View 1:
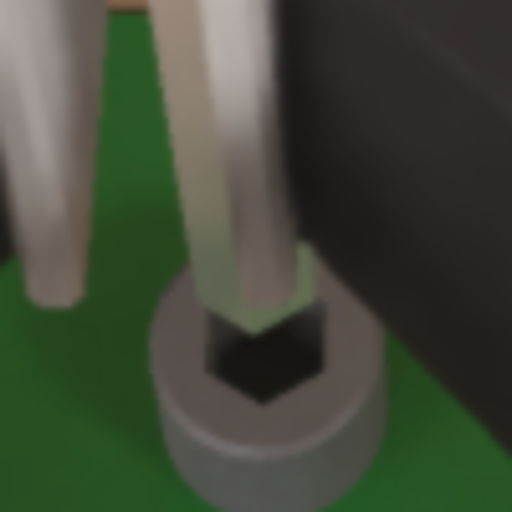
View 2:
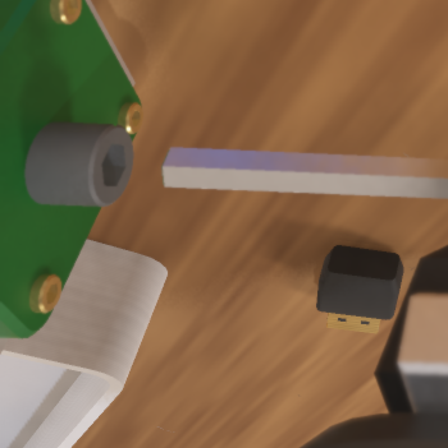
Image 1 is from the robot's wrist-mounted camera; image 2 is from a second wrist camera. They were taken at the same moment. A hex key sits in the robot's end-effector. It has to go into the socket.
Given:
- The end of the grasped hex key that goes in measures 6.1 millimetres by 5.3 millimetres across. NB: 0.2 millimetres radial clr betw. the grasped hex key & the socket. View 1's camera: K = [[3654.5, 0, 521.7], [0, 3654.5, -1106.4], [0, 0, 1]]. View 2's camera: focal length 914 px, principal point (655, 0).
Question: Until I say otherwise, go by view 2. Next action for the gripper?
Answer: It's lined up and straight, so push it straight in.
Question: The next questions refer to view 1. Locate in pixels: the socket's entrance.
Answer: (266, 336)
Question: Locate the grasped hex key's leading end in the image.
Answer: (257, 271)
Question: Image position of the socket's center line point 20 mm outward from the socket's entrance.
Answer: (242, 152)
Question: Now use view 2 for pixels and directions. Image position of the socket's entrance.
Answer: (114, 165)
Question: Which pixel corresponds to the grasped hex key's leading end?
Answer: (170, 167)
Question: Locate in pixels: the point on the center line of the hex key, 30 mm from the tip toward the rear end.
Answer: (391, 176)
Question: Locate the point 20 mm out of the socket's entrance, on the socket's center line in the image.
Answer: (263, 171)
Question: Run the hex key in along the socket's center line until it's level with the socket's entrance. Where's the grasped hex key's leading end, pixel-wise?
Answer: (114, 165)
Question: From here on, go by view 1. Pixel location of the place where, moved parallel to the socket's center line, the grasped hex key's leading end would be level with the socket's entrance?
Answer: (265, 336)
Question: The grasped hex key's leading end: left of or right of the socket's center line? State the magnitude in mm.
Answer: 0.0 mm
